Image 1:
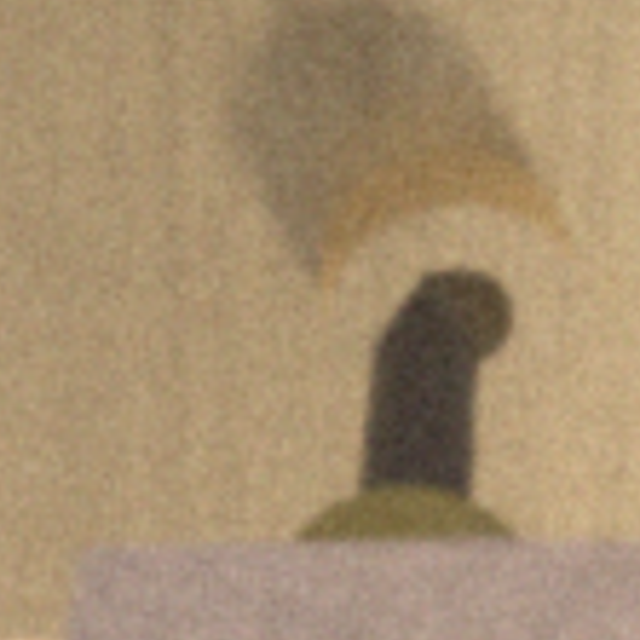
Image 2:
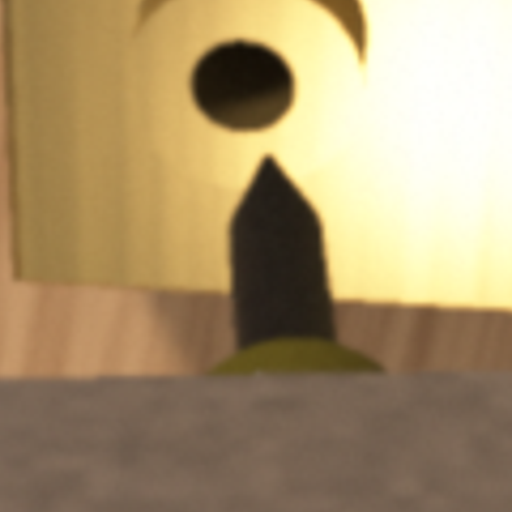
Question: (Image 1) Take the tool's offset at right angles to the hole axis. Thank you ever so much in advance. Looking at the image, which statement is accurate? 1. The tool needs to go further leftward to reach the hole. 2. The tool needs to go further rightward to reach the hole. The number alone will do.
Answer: 2
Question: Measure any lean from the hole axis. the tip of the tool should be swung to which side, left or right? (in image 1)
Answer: left
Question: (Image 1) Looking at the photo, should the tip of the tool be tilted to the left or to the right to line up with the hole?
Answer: To the left.
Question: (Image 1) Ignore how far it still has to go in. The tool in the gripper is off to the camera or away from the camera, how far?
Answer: To the camera, 3.0 mm.
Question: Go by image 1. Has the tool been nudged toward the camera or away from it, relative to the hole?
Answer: Toward it
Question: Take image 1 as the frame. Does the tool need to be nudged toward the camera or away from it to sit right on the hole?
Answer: Away from it
